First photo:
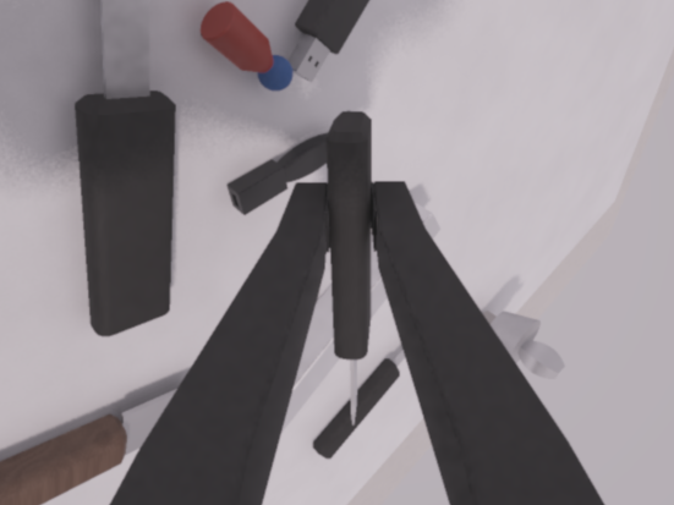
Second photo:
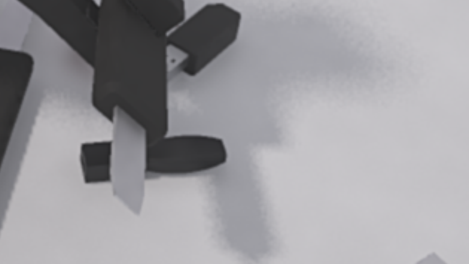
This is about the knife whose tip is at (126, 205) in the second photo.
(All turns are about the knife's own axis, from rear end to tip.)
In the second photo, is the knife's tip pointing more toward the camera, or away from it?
Toward
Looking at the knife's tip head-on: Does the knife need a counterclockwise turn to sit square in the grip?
No
